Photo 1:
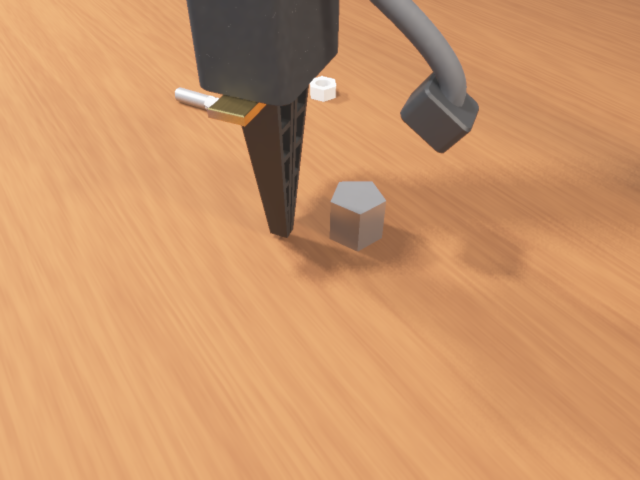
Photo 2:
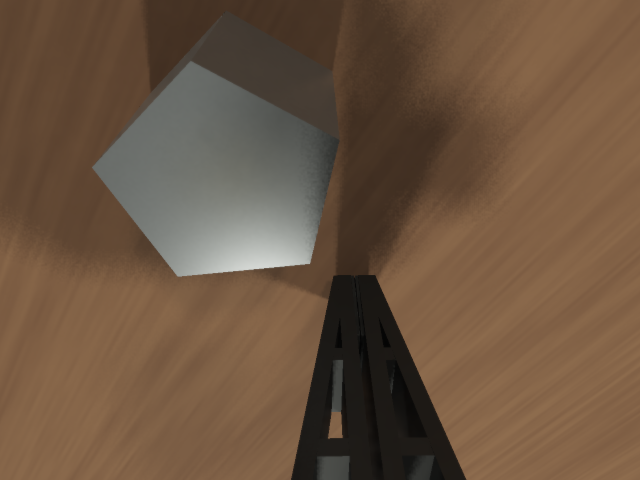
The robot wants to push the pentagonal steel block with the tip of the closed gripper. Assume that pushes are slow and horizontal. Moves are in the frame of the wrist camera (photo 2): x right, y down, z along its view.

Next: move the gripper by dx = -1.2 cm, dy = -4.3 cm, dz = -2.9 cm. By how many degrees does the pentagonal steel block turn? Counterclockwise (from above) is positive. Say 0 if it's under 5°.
37
